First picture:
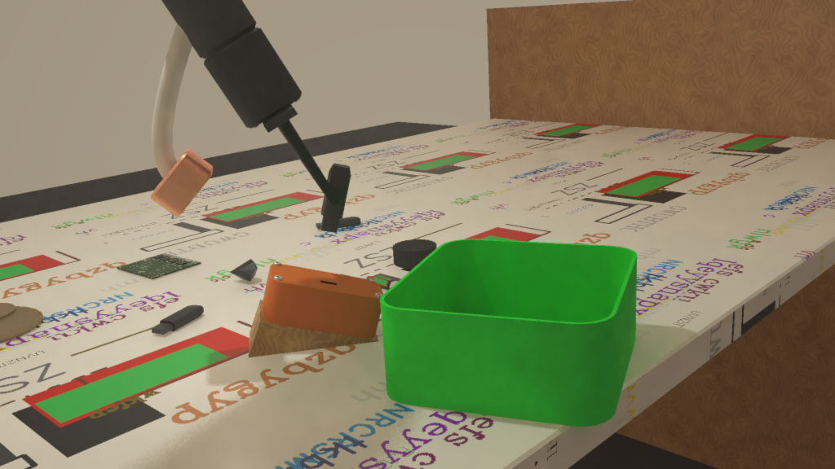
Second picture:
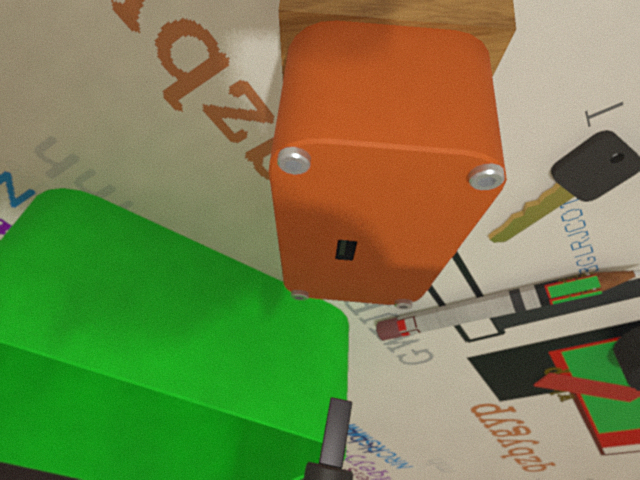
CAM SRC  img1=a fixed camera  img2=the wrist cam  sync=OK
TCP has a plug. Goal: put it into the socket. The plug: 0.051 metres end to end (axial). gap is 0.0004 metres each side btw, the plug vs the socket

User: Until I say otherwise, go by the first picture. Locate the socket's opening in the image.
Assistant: [328, 282]
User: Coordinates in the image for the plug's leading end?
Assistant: [328, 230]
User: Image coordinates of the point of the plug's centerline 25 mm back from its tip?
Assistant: [334, 199]
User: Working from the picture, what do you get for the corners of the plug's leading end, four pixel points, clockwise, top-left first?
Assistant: [320, 228], [336, 230], [336, 233], [320, 230]
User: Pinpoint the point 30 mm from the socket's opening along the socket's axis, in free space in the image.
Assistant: [337, 245]
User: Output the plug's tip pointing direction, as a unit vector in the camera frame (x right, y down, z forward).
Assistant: [-0.22, 0.92, 0.32]
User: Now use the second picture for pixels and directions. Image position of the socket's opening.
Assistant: [345, 250]
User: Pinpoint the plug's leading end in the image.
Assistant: [340, 403]
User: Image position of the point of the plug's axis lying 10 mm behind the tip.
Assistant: [331, 455]
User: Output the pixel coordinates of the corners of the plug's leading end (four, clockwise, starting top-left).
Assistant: [330, 396], [353, 401], [348, 409], [328, 405]
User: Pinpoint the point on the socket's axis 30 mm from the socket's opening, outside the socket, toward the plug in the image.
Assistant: [338, 364]
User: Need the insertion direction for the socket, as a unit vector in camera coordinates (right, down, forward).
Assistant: [0.08, -0.89, 0.45]
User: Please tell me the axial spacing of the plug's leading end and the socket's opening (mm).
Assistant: 39.6 mm
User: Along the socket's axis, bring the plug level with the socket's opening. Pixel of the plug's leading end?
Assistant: [349, 236]
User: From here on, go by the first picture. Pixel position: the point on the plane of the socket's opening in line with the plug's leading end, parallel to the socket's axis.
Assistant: [317, 280]
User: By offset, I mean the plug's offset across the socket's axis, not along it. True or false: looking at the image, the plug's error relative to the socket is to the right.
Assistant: False
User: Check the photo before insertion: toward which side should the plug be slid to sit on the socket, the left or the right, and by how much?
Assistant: The right, 8.7 mm
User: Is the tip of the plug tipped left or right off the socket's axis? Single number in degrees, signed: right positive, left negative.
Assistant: 1
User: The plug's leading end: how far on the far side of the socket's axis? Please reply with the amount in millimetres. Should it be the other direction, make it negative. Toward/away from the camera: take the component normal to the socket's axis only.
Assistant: -0.9
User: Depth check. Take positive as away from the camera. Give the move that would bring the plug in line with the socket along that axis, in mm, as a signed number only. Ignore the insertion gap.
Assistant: +0.9
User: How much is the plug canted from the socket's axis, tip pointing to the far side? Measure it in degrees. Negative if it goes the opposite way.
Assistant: 7
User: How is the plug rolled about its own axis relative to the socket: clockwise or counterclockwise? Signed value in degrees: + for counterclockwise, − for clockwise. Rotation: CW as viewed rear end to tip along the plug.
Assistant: 2
